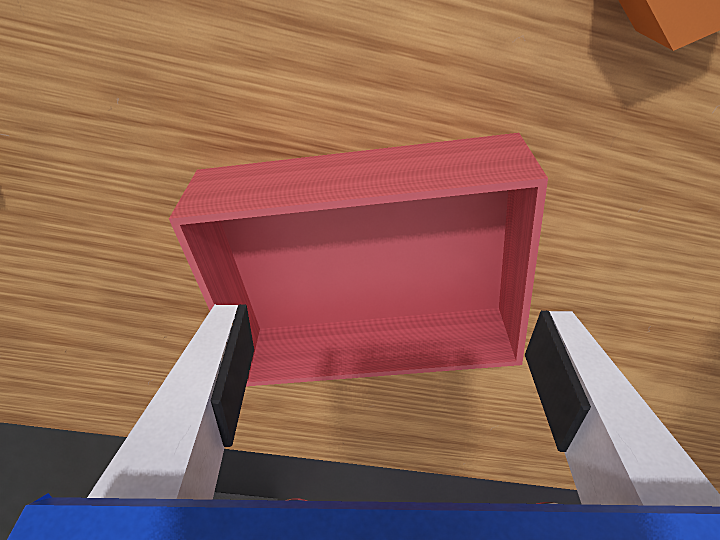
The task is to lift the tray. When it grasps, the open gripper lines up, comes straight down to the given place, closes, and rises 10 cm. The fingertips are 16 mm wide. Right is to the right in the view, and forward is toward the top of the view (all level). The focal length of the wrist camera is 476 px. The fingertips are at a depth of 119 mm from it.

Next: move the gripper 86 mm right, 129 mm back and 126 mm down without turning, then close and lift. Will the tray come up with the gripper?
Yes
